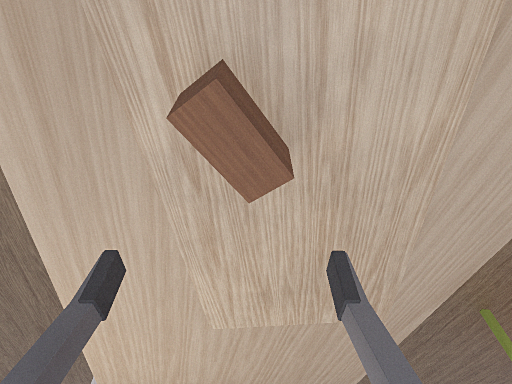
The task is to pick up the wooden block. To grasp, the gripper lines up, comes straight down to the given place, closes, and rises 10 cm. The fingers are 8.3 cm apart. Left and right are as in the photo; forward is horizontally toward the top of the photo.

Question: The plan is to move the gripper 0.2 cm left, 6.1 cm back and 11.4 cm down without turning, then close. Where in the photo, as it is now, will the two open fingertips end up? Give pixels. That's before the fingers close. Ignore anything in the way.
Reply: (189, 197) and (287, 198)

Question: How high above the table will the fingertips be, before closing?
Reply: 1.5 cm

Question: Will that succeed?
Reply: No.
